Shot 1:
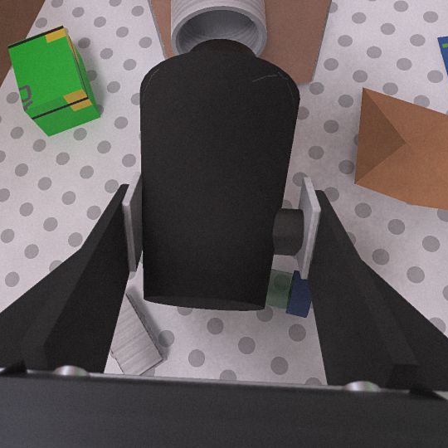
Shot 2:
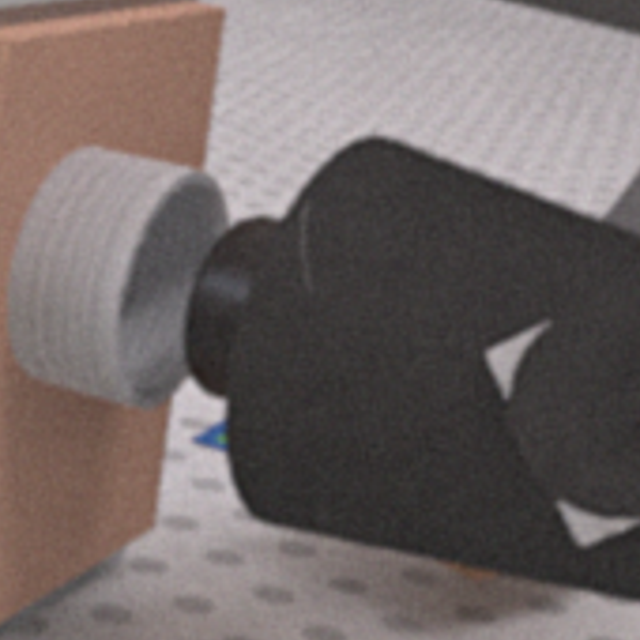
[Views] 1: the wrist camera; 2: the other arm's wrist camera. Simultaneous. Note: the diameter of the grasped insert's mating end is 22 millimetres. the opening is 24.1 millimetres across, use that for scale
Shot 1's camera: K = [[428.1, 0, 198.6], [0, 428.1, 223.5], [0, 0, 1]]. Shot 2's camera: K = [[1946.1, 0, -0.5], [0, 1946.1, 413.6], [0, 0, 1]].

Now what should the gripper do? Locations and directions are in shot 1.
Tilt the grasped insert's rear end 6 degrees right, pivoting on its tip. Then push it straight in.
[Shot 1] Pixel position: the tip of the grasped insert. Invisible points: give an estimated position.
(221,63)
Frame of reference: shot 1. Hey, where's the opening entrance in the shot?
(218,42)
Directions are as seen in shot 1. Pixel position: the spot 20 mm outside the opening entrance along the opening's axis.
(220,101)
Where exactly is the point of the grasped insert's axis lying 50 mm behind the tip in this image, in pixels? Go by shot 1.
(209,225)
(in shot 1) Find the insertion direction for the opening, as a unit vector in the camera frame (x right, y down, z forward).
[-0.02, -0.96, 0.28]
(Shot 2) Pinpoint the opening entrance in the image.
(174,291)
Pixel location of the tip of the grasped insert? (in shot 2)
(232,304)
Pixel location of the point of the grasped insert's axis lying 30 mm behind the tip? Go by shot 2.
(469,375)
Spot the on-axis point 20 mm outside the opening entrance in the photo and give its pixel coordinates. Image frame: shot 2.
(331,332)
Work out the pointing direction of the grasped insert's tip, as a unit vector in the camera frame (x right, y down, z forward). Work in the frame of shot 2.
[-0.79, -0.28, 0.55]
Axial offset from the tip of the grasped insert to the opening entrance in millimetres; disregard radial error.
7.2 mm
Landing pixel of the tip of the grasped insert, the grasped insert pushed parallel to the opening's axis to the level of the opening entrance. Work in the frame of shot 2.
(177,290)
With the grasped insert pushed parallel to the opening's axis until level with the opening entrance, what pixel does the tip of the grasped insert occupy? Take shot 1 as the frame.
(221,42)
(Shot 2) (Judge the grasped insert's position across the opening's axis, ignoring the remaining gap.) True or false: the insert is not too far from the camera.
False
